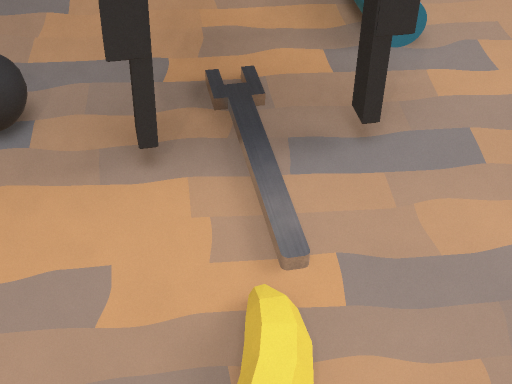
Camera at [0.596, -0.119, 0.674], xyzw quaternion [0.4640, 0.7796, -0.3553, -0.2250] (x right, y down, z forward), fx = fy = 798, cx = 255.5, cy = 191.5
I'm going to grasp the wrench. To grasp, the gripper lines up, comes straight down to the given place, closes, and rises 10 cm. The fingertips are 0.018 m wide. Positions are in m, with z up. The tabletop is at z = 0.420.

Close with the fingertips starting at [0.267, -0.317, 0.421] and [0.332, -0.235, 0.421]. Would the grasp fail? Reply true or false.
true
